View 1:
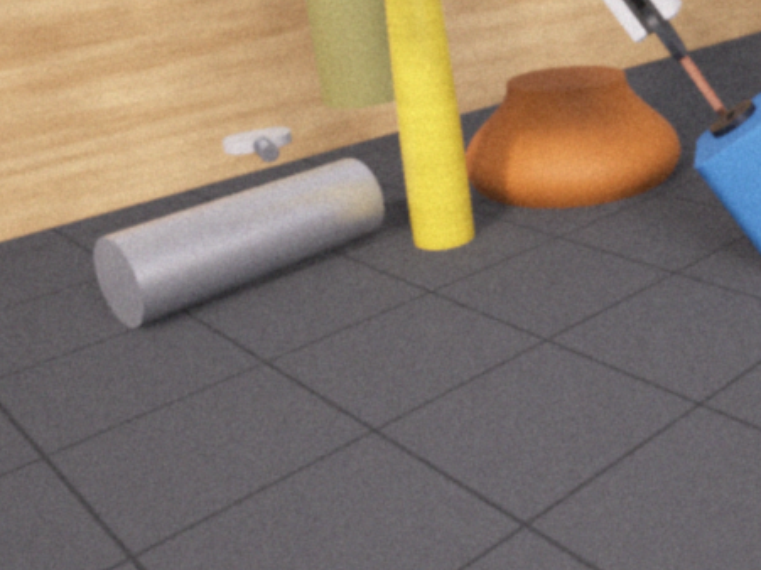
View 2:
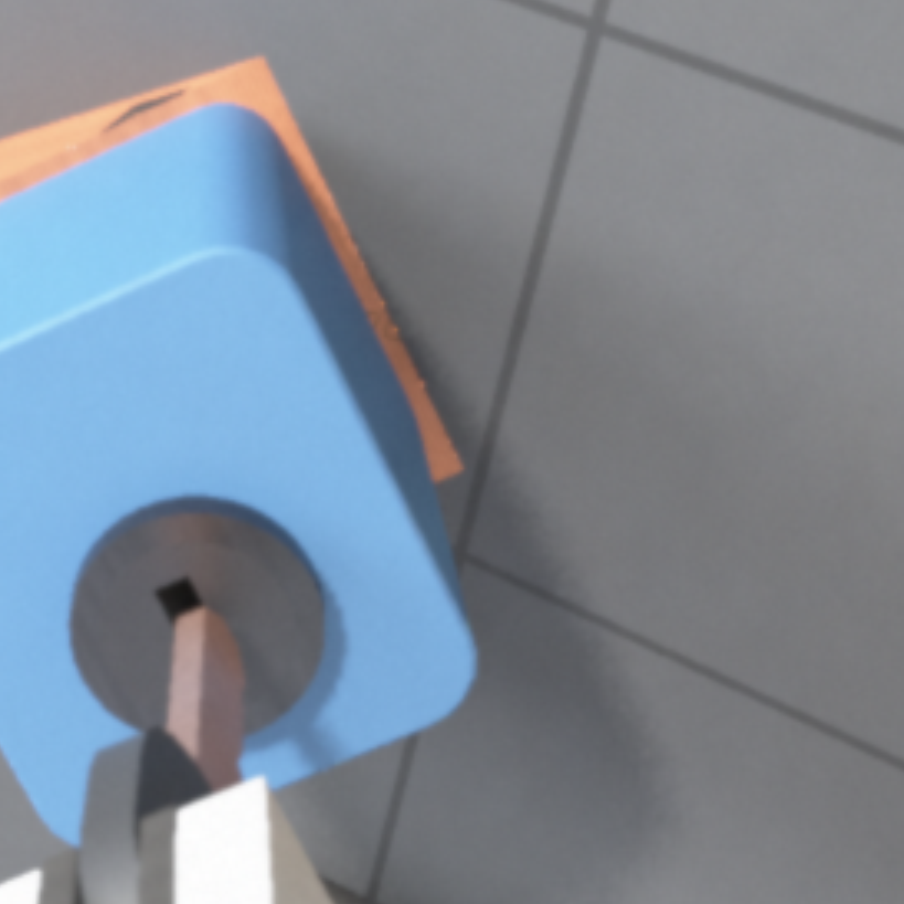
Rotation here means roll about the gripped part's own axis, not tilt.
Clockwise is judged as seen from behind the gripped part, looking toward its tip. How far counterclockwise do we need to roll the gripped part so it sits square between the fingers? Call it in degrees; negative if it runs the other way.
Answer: 0
